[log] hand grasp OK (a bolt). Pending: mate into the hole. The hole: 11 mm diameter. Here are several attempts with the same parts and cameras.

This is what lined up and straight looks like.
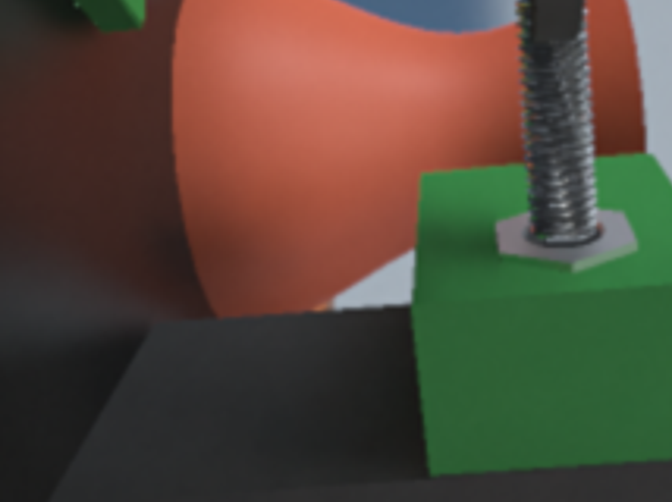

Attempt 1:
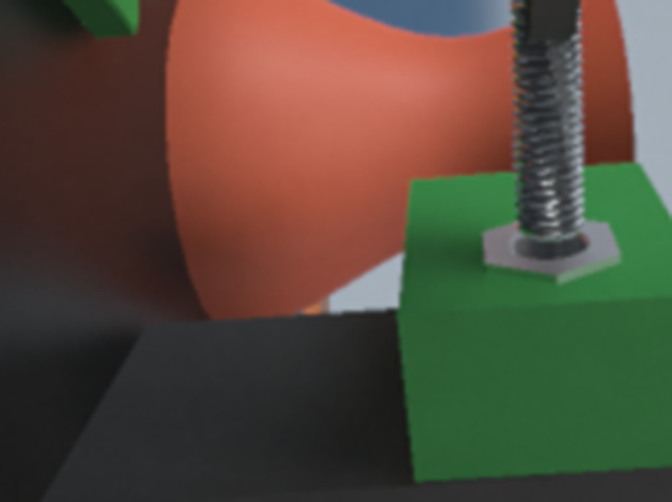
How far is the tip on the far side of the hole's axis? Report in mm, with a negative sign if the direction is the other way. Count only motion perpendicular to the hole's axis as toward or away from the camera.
0
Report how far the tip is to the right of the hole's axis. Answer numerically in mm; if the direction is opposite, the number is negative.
0
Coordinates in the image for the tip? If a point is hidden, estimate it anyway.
(549, 227)
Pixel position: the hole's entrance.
(548, 242)
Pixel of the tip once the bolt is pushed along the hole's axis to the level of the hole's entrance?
(550, 242)

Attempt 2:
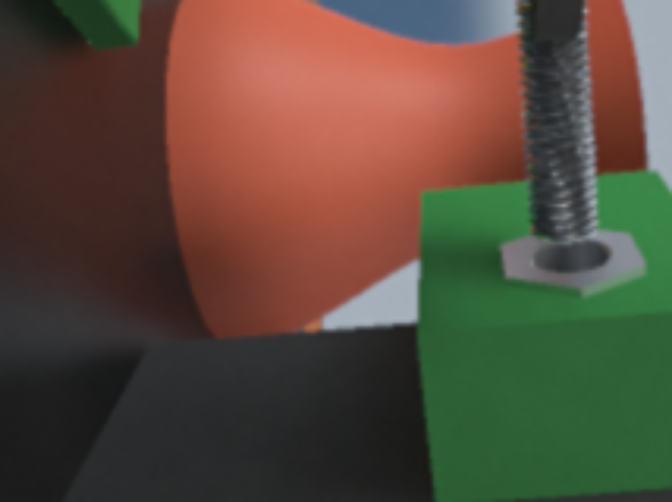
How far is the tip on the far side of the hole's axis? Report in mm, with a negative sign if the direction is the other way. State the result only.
3
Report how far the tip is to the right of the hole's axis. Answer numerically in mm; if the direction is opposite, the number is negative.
-1
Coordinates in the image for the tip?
(563, 231)
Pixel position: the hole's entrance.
(570, 254)
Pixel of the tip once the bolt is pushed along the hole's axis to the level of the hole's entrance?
(564, 246)

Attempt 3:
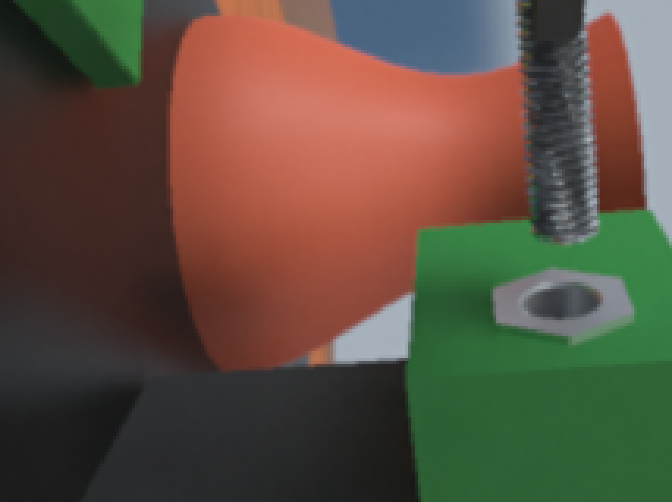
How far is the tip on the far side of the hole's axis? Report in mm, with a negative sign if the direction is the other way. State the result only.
4
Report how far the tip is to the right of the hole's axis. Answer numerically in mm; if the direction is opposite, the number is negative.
1
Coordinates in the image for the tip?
(564, 231)
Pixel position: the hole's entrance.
(560, 299)
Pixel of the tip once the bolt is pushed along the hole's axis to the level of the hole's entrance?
(567, 288)

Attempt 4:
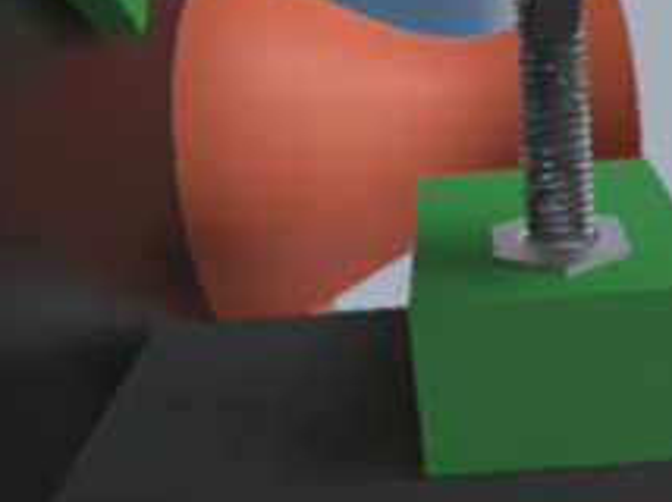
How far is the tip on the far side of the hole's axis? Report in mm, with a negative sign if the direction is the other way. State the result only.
-6
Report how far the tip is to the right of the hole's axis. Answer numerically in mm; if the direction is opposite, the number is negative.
0
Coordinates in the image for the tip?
(559, 239)
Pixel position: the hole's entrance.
(558, 236)
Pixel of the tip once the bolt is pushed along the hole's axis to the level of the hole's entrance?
(560, 252)

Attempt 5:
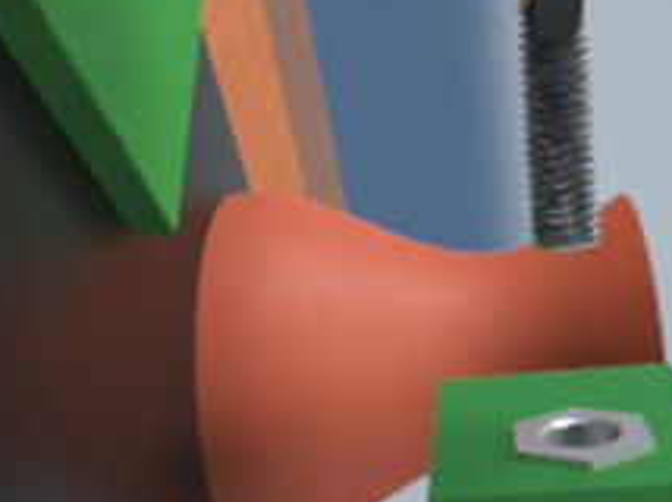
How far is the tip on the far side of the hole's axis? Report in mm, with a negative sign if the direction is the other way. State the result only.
-3
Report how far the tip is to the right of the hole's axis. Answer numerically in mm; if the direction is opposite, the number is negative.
0
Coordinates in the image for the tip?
(565, 241)
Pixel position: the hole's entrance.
(581, 432)
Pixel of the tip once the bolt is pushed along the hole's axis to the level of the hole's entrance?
(581, 439)

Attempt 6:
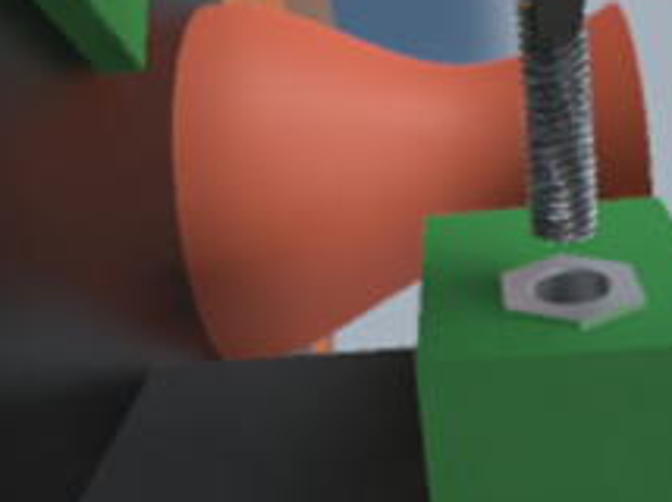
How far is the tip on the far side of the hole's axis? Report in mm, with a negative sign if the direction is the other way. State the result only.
4
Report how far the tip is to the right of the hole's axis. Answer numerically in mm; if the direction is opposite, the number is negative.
0
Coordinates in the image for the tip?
(563, 231)
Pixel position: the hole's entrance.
(569, 285)
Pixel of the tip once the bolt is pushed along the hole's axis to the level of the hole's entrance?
(565, 273)

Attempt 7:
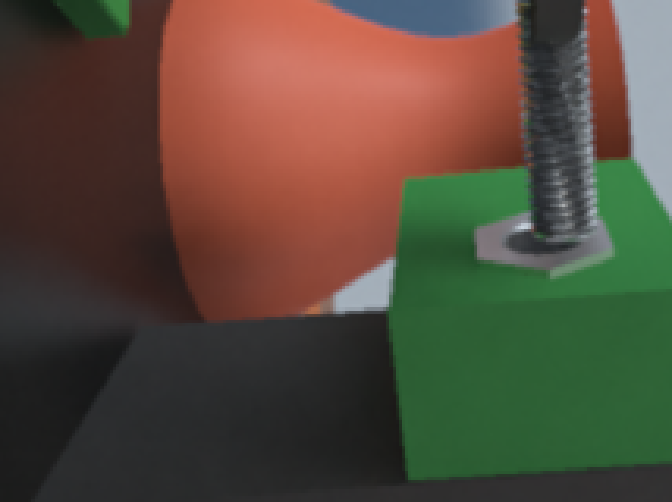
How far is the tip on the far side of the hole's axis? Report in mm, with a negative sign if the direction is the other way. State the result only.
0
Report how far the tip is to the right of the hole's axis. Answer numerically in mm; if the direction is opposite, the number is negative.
3
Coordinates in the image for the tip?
(563, 230)
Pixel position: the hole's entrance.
(541, 237)
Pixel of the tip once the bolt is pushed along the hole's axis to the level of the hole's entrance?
(563, 237)
